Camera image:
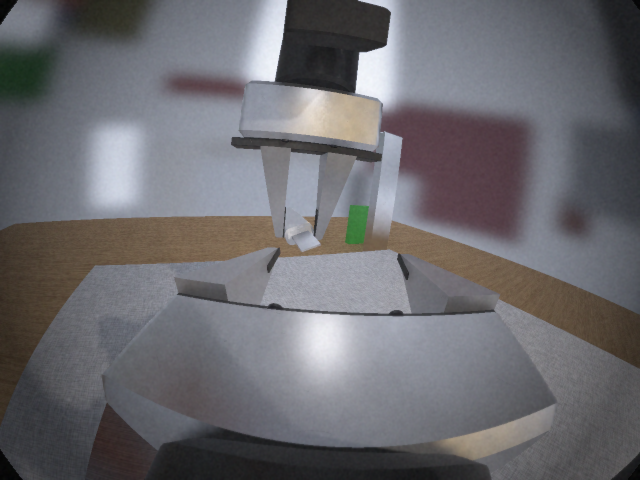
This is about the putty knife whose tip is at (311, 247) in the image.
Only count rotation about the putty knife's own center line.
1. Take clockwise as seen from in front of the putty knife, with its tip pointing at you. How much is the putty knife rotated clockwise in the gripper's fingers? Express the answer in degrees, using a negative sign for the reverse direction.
-21
